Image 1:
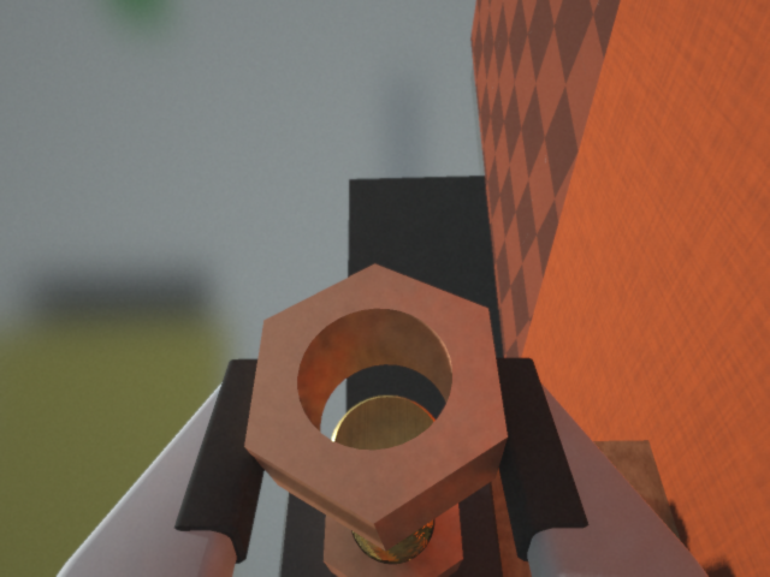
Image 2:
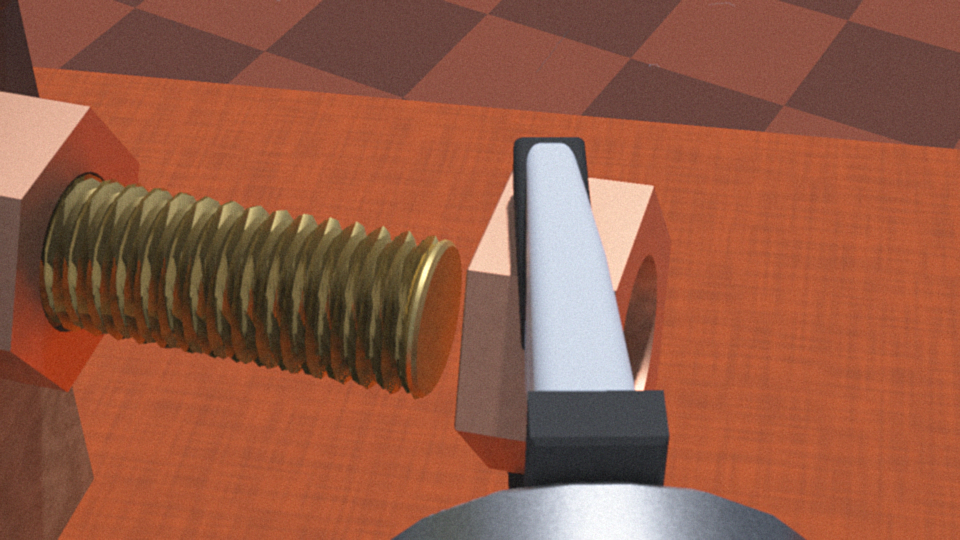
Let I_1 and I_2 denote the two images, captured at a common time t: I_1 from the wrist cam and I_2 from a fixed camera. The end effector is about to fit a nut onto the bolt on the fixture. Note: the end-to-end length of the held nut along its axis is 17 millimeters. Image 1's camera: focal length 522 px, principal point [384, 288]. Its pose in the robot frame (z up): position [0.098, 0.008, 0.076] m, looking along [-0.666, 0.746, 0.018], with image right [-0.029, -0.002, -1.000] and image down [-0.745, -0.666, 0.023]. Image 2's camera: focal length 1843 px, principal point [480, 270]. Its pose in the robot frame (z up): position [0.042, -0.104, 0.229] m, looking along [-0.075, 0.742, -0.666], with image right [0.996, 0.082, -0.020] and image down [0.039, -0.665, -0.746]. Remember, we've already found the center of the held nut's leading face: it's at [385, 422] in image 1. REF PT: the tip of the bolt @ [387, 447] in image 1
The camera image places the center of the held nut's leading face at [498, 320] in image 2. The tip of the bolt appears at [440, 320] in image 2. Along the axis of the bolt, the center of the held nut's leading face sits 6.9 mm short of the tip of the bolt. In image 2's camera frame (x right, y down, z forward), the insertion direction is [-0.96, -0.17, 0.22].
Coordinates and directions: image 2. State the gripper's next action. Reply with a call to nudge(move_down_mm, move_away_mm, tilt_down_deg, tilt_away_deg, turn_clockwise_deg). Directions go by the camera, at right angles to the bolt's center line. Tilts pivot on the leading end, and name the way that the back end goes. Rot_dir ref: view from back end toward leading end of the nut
nudge(1.2, -0.9, 2, 2, 0)
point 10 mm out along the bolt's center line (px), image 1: [385, 424]
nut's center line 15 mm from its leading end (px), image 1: [375, 379]
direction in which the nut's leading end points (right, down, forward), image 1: [0.08, 0.59, 0.80]
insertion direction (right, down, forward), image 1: [0.03, 0.59, 0.80]
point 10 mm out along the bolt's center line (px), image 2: [520, 335]
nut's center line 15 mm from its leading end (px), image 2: [621, 338]
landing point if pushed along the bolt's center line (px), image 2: [443, 310]
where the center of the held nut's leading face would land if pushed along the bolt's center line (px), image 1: [386, 438]
